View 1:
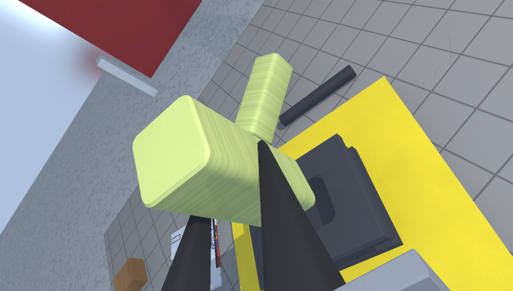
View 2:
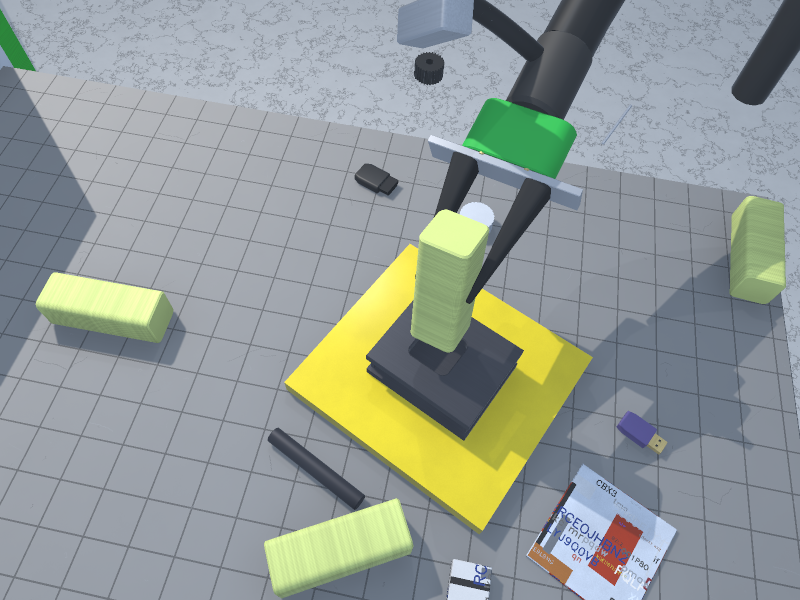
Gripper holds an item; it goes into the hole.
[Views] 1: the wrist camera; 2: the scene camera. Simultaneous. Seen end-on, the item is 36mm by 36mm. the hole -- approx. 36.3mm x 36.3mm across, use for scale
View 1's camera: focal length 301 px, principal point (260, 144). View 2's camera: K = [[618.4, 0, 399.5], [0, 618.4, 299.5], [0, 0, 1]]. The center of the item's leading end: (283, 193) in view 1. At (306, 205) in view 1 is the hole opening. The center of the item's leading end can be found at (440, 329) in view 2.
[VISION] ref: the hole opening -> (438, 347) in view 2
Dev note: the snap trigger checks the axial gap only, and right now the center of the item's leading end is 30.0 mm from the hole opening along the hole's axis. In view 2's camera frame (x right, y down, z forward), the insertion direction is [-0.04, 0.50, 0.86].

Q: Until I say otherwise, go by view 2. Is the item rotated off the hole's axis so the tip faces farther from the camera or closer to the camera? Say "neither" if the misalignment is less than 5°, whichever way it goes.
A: closer
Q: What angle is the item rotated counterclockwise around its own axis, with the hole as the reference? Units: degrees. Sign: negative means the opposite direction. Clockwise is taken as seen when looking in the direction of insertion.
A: 6.3
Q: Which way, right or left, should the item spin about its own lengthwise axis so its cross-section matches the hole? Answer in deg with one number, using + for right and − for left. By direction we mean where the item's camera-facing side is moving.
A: -6.3
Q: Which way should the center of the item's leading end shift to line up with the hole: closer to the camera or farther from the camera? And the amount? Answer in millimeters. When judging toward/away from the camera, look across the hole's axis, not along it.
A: 0.8 mm closer
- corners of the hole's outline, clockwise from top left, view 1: (281, 195), (319, 172), (336, 218), (293, 240)
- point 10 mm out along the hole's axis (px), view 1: (298, 202)
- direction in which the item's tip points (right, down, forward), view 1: [0.53, 0.31, 0.79]
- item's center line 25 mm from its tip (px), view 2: (443, 307)
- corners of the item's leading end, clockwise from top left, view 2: (430, 305), (470, 323), (450, 354), (409, 334)
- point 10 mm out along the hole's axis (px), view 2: (439, 342)
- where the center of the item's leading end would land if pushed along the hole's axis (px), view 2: (436, 346)
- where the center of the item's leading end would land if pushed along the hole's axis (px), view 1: (308, 204)
